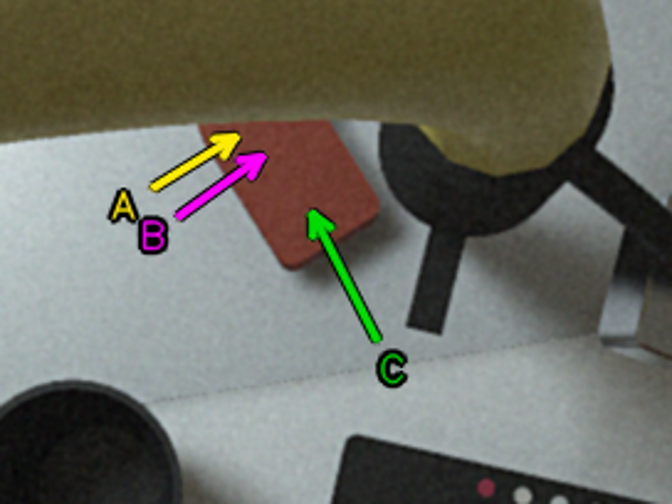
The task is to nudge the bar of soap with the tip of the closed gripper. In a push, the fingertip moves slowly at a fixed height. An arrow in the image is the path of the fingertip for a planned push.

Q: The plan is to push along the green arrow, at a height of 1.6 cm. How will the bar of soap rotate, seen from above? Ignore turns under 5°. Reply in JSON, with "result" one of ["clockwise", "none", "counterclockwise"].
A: {"result": "none"}

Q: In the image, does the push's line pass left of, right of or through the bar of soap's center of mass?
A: Through it

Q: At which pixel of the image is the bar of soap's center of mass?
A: [288, 169]

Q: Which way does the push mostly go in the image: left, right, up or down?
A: up

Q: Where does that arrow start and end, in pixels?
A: From [376, 338] to [312, 214]
